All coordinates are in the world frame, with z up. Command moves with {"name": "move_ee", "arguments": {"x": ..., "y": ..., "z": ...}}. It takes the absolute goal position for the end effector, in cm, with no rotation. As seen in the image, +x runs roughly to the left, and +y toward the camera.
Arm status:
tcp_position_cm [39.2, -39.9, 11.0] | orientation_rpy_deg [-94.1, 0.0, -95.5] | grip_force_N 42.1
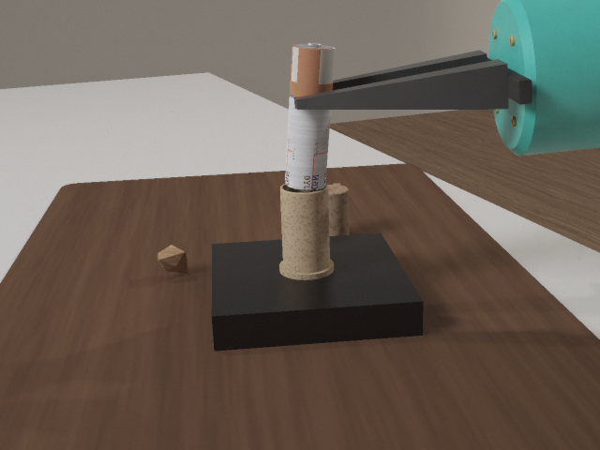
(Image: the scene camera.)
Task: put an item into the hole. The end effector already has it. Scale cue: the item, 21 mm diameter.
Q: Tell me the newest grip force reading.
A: 42.1 N
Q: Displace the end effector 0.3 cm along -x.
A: {"name": "move_ee", "arguments": {"x": 38.9, "y": -39.9, "z": 11.0}}
